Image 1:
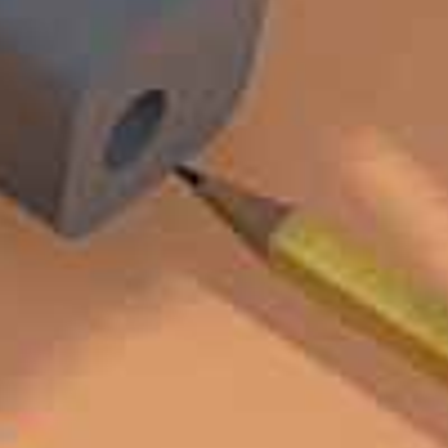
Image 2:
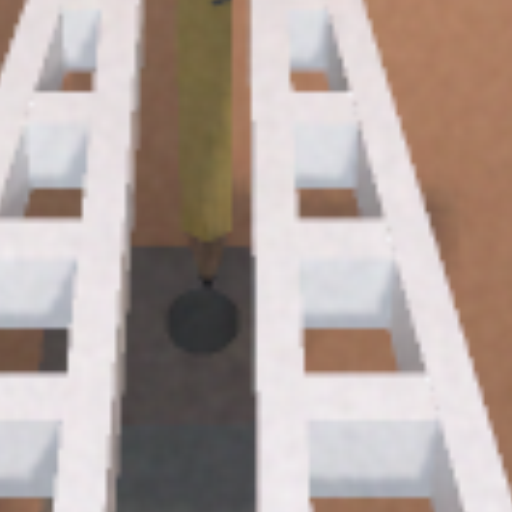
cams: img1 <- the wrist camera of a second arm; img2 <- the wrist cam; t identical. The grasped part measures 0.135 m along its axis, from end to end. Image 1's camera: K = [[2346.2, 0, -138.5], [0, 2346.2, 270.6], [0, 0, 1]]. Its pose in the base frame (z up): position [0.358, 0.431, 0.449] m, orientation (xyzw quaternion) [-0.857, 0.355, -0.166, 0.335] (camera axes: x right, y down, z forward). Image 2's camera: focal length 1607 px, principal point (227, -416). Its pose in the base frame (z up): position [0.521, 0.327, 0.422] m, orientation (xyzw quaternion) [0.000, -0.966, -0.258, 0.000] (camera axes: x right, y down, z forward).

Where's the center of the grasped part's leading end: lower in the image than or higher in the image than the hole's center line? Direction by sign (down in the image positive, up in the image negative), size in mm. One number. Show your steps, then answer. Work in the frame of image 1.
Leading end at (175, 167), hole at (134, 130)
Gap along the axis ≈ 6.6 mm
Pushed straight in, it lands at (129, 137)
Its miss has a component of 8.7 px down in the image
Scale that way ≈ 8.96 px/mm
Offset = 8.7 / 8.96 = 1.0 mm
Answer: 1.0

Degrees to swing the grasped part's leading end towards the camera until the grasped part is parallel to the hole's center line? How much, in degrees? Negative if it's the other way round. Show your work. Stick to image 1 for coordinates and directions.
Leading end at (175, 167)
30 mm back along its center line: (398, 310)
If it were straight, that would be at (398, 311)
The difference has a component of 0.1 px away from the camera
At about 2.66 px/mm, that's 0.1 / 2.66 = 0.0 mm
Its tail end leans asin(0.0 / 30) = 0° that way
Answer: 0
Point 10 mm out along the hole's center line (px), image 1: (204, 175)
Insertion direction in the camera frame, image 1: [-0.72, -0.52, 0.46]
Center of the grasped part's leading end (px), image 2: (207, 288)
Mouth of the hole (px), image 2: (202, 321)
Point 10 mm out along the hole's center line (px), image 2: (202, 276)
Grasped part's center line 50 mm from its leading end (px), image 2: (204, 35)
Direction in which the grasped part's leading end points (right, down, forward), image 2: [0.00, 0.87, 0.50]
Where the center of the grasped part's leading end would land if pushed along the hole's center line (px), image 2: (208, 317)
